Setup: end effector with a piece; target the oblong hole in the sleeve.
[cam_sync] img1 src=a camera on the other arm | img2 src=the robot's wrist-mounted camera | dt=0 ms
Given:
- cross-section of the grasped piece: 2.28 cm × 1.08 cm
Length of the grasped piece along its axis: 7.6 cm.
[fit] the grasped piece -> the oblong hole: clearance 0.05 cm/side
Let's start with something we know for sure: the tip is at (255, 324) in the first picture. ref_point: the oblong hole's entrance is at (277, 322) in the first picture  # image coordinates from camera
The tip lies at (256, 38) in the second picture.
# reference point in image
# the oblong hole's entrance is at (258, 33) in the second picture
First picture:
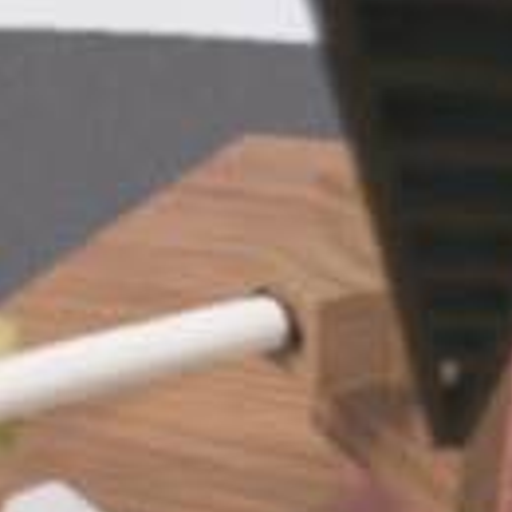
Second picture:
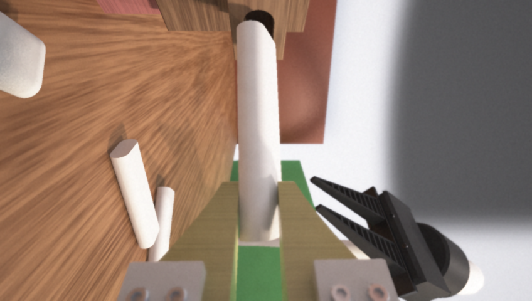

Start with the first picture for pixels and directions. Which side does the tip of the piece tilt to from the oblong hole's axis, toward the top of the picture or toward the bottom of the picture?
Up

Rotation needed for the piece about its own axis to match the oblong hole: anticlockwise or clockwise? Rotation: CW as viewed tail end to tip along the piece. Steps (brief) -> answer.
Across its tip, its midline runs from (251, 301) to (260, 348)
Matched to the oblong hole, that would run from (256, 302) to (255, 347)
So it's rolled about 22° anticlockwise
Answer: Clockwise

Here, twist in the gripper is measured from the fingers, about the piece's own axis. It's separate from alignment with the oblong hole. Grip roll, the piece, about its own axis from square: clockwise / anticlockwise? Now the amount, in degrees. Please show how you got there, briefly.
Across its tip, its midline runs from (251, 301) to (260, 348)
Square in the fingers, that would run from (256, 302) to (255, 347)
So it's rolled about 22° anticlockwise
Answer: Anticlockwise, 22 degrees

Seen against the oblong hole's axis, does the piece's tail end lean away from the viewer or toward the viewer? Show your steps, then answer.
If it were straight, the piece would be seen about 65° from end-on
It's seen about 57° from end-on
Its tail end leans 65 - 57 = 8° toward the viewer, so its tip points away from the viewer
Answer: Toward

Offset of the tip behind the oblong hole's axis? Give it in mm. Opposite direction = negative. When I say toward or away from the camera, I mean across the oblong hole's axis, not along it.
+2.5

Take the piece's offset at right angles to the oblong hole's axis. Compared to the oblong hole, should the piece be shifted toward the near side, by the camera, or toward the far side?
Toward the near side, 2.5 mm.

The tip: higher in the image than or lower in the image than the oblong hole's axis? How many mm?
Higher, 0.4 mm
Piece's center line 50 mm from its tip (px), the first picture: (58, 374)
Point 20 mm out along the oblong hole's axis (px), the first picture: (197, 338)
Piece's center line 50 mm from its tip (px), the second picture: (260, 162)
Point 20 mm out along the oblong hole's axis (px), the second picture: (258, 75)
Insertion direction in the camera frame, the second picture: [-0.01, -0.94, 0.33]
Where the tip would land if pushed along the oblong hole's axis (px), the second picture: (256, 29)
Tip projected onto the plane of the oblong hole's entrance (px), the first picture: (272, 321)

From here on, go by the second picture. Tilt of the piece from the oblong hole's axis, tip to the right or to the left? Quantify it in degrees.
Left, 1 degree

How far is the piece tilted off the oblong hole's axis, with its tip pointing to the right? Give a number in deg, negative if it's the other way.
-1
